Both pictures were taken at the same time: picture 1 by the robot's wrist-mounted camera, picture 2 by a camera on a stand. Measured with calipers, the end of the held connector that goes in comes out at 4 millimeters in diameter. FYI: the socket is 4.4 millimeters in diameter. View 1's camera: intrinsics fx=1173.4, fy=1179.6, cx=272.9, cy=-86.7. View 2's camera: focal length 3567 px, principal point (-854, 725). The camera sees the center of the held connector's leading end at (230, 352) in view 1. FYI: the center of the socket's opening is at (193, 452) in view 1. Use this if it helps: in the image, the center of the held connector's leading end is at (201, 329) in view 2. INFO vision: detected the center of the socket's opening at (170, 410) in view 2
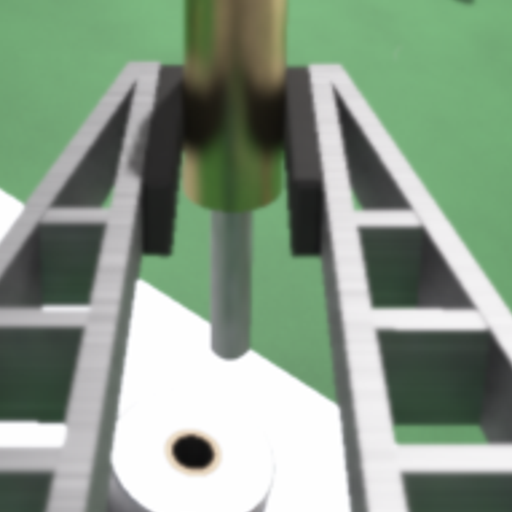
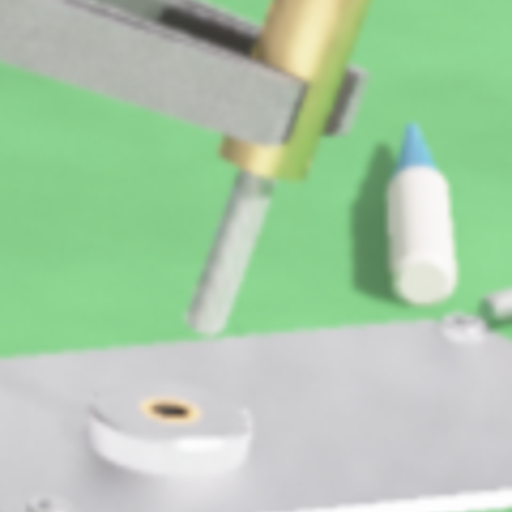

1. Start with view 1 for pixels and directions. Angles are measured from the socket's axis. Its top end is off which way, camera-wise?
Away from the camera.

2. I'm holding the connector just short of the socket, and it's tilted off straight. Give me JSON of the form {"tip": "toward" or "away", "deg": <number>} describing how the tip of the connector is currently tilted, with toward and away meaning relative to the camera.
{"tip": "toward", "deg": 4}

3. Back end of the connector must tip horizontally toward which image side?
Right

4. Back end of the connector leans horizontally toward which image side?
Left

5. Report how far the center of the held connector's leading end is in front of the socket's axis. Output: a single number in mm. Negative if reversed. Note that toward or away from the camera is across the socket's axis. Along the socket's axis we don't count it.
-3

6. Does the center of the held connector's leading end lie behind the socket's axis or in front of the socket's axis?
Behind
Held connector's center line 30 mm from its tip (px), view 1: (234, 66)
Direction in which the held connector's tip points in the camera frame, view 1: [-0.02, 0.96, 0.29]
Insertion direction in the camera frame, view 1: [-0.21, 0.91, 0.37]
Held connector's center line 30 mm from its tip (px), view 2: (302, 51)
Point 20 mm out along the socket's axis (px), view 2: (201, 233)
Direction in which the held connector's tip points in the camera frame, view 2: [-0.21, 0.88, 0.42]
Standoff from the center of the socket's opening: 11 mm
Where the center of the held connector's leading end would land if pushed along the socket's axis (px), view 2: (185, 422)
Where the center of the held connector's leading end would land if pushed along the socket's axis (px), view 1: (209, 434)
